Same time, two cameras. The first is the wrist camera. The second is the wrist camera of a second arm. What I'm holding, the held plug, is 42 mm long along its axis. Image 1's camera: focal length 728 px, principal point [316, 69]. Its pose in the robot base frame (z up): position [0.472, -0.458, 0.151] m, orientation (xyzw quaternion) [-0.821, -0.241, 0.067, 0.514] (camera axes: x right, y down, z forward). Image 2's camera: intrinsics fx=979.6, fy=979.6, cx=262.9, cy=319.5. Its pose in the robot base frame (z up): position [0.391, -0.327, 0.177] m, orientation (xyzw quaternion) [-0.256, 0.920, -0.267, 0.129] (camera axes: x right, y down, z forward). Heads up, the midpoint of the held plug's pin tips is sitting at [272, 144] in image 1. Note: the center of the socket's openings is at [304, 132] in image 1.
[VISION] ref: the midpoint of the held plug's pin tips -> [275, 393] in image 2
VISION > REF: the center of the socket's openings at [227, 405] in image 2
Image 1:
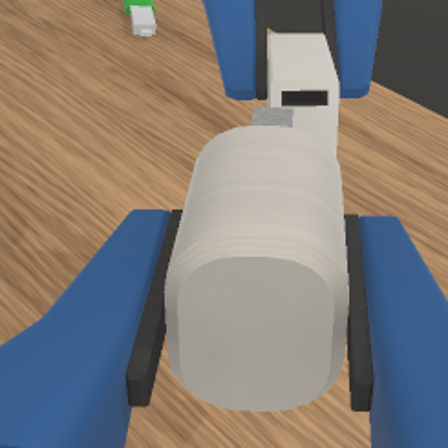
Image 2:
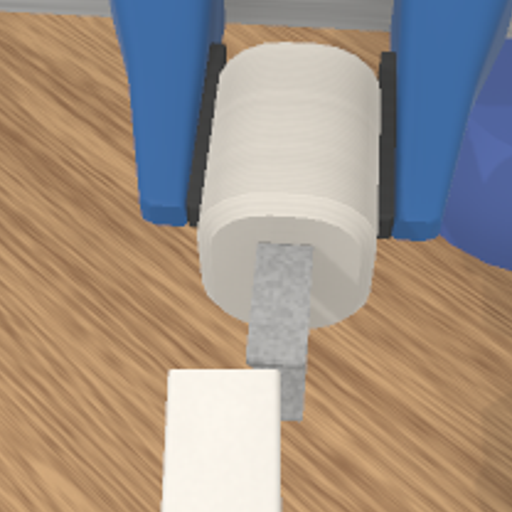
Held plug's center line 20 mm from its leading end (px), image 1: [266, 219]
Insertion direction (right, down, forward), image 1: [-0.09, -0.37, 0.92]
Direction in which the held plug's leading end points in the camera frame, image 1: [-0.01, -0.43, 0.90]
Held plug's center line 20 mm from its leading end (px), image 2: [287, 246]
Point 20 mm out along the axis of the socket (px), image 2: [229, 248]
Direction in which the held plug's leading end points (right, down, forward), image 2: [-0.08, 0.85, -0.52]
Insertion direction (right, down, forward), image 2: [0.00, 0.89, -0.46]
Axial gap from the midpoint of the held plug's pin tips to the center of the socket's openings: 1.9 mm
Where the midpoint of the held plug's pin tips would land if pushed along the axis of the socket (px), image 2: [275, 409]
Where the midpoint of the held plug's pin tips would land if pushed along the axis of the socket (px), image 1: [272, 138]
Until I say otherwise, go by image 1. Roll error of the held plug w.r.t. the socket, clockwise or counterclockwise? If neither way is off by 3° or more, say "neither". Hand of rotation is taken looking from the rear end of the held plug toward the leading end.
neither
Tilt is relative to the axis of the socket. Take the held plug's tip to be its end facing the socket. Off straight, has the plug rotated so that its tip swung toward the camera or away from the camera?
Toward the camera
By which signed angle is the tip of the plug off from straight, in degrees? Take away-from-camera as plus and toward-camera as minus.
-3°
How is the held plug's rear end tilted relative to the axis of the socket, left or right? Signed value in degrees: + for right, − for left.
-5
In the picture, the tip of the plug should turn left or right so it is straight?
left
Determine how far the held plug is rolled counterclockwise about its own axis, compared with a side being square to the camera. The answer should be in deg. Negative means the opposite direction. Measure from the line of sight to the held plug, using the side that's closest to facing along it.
3
